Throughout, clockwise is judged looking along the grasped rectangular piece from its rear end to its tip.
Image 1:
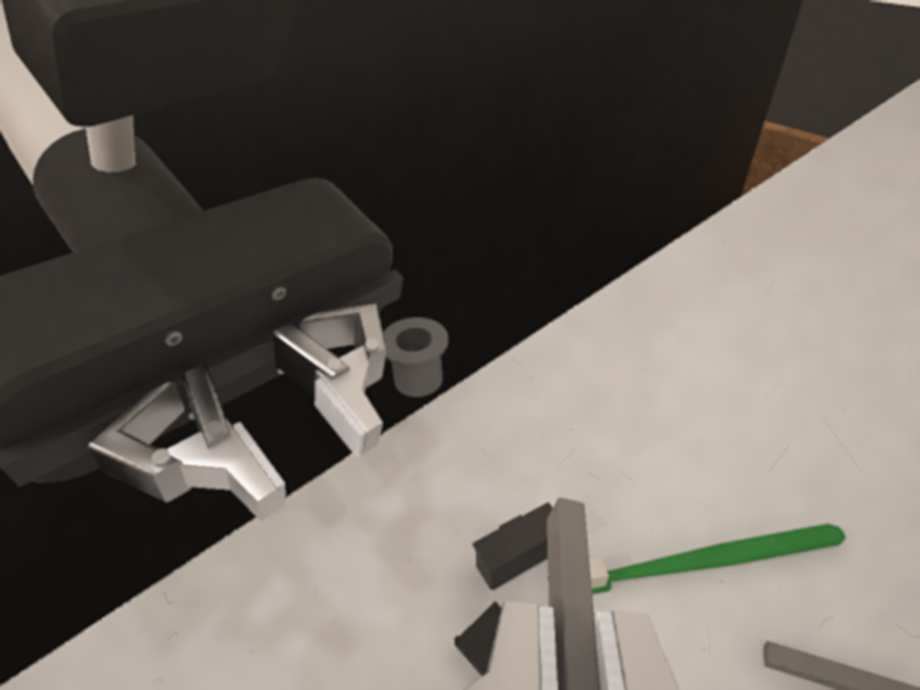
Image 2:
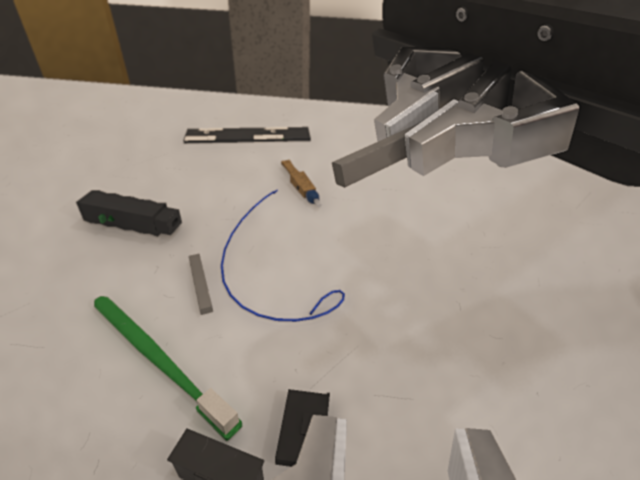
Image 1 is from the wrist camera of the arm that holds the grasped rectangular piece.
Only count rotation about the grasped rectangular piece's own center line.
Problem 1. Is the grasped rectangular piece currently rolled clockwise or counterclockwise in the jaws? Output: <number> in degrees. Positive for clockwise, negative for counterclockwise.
14
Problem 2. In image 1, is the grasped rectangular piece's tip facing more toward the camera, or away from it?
Away
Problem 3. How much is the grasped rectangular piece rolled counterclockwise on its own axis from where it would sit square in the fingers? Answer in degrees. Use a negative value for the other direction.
-14
